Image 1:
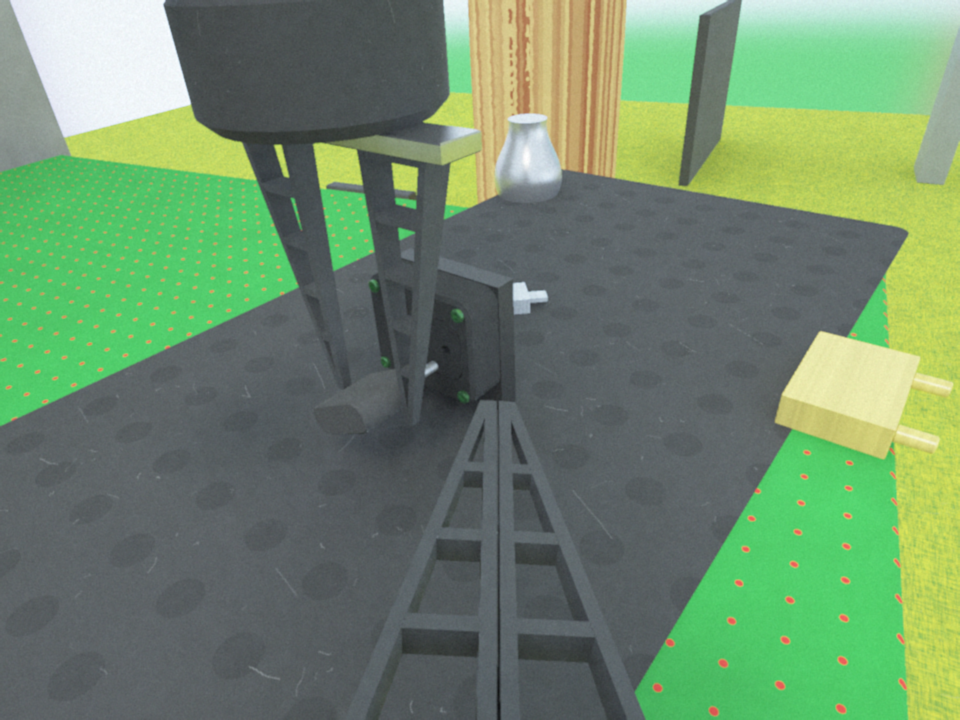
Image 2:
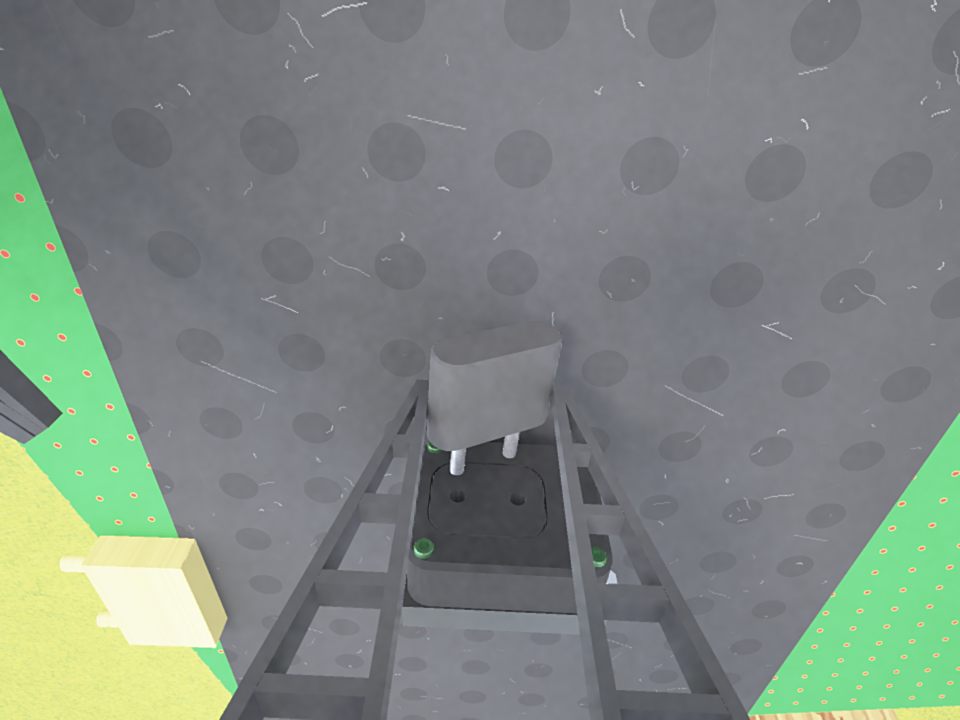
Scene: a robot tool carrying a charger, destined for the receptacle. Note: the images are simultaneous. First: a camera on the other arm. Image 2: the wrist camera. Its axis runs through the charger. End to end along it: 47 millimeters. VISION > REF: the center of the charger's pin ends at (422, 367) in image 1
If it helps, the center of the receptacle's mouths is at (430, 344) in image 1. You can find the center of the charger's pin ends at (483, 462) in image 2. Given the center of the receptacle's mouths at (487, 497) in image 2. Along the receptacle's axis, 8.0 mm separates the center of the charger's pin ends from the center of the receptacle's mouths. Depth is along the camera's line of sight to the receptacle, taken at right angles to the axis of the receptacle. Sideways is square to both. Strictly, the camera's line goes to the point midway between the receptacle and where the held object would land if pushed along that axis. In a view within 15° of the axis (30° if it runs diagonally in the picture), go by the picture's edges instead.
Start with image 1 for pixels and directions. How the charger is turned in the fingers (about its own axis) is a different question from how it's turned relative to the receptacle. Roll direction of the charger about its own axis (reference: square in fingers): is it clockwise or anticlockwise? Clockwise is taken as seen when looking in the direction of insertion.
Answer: Anticlockwise

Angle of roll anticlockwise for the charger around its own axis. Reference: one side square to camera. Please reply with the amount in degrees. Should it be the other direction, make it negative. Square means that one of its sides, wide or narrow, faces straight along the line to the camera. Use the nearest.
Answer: -13

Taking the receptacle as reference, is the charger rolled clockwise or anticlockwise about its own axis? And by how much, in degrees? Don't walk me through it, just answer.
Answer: Anticlockwise, 28 degrees

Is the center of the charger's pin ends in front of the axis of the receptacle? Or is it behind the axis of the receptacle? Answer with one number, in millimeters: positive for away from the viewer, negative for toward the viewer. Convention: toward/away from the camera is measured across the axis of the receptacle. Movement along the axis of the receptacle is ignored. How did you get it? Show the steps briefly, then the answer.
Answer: Image 1: leading end at (422, 367), receptacle at (430, 344)
Image 2: leading end at (483, 462), receptacle at (487, 497)
Let g be the gap along the axis, d the offset away from image 1's camera, and s the offset downward in image 1
s ≈ 6.8 mm
In image 1 it looks 8.4 mm out along the axis: 0.8 g + 0.6 d - 0.01 s = 8.4
In image 2 it looks -2.3 mm across the axis (right is positive): 0.71 d - 0.7 s = -2.3
Solving: g = 8.0 mm, d = 3.5 mm
So: 3.5

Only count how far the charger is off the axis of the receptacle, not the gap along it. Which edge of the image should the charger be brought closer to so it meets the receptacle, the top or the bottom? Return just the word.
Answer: top

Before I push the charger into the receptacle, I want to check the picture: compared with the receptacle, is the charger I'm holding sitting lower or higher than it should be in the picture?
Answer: lower

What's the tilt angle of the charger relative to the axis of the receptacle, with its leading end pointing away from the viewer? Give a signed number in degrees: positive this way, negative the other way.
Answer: -2

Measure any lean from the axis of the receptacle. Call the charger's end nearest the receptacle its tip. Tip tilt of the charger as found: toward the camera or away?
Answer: As found, the tip is tilted 2° toward the camera.

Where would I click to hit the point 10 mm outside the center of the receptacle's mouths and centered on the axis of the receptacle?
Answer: (414, 353)

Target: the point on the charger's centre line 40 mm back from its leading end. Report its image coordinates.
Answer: (352, 411)

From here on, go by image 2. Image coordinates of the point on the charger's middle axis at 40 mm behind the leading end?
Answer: (496, 362)

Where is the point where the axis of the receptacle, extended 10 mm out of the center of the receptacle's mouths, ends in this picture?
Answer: (489, 475)

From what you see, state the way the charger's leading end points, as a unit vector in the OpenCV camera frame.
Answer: [-0.09, 0.82, 0.57]

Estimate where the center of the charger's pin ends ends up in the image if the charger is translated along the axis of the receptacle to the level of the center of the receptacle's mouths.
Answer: (482, 479)

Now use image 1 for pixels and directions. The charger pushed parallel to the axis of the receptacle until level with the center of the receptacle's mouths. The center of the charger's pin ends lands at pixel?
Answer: (434, 359)

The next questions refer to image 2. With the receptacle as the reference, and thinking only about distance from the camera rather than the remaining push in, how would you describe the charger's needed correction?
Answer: Closer to the camera

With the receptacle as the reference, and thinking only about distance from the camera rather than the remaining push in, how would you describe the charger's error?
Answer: Further from the camera than the target

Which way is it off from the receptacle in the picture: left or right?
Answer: Left

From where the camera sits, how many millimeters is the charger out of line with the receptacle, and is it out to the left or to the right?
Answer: 2.3 mm, to the left
